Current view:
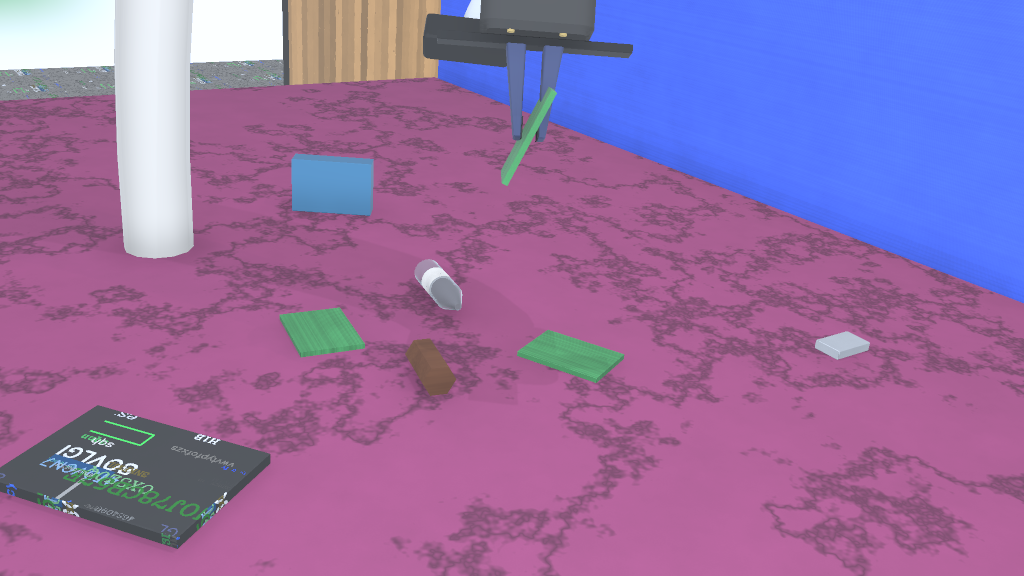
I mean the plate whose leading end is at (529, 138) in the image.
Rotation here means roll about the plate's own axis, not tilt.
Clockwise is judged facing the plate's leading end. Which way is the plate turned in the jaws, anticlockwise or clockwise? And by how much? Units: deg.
24° clockwise
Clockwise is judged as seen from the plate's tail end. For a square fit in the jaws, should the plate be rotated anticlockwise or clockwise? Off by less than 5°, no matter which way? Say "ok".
Clockwise
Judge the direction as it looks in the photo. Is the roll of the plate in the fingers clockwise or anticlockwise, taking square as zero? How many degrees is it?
24° clockwise
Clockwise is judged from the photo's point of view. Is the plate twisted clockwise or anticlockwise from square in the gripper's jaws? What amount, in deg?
24° clockwise
